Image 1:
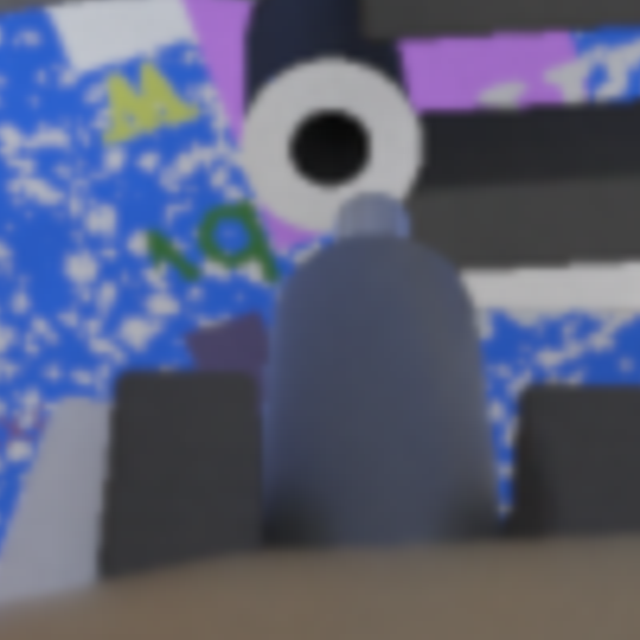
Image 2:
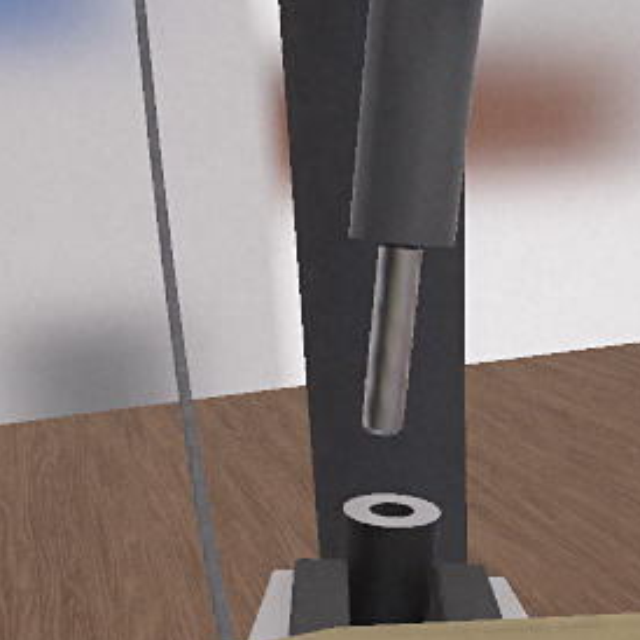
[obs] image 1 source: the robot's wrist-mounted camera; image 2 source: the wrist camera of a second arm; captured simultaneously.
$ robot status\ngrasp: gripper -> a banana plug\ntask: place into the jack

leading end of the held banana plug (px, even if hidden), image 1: [371, 224]
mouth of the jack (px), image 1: [330, 147]
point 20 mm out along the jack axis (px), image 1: [341, 270]
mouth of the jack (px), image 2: [391, 510]
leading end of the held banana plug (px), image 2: [381, 431]
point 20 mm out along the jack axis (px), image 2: [403, 312]
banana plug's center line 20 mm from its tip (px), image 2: [403, 218]
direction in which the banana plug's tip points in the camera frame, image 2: [-0.09, 0.94, 0.33]
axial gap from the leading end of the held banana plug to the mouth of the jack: 8.7 mm
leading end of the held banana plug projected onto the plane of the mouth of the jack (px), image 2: [376, 515]
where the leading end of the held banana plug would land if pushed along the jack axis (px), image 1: [365, 173]

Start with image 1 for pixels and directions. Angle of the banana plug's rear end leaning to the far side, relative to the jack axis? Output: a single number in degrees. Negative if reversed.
-3

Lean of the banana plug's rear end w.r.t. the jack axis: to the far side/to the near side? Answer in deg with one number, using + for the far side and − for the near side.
-3

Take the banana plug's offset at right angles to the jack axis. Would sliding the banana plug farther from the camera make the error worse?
Yes

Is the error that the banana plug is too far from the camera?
Yes

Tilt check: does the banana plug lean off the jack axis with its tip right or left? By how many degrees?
2° right

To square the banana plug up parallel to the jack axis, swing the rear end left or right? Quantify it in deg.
2° right

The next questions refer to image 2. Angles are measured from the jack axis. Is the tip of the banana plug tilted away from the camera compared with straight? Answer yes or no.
no

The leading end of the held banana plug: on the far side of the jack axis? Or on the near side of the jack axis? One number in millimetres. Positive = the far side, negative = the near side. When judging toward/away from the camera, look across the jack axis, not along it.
-2.0

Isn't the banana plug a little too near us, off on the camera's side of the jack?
Yes
